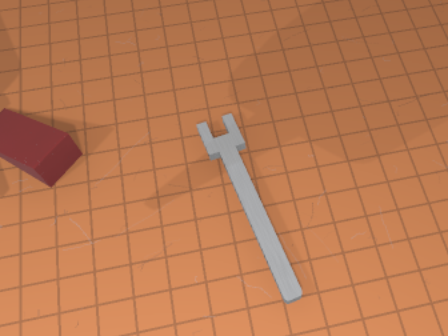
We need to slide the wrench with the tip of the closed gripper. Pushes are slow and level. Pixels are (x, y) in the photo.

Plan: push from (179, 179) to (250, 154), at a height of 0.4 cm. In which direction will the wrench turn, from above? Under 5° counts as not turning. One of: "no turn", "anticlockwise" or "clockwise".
clockwise
